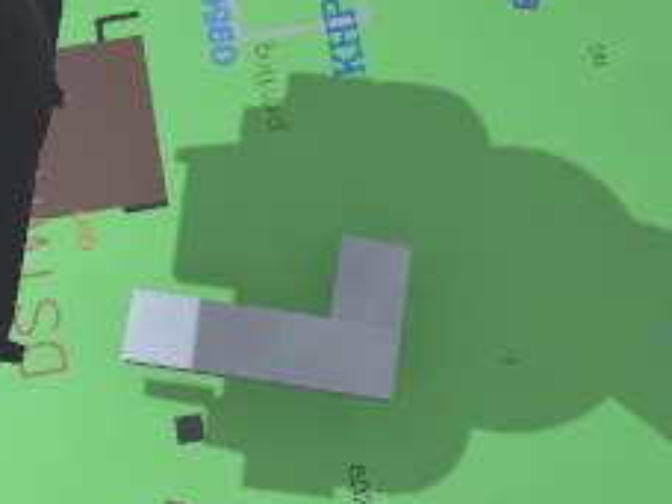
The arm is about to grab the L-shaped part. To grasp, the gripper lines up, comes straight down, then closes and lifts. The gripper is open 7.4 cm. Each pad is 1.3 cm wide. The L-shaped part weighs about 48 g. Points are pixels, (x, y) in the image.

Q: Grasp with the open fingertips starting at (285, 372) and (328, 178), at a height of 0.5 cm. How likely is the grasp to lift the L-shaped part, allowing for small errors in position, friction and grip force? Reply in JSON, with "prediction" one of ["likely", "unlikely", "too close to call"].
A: {"prediction": "unlikely"}
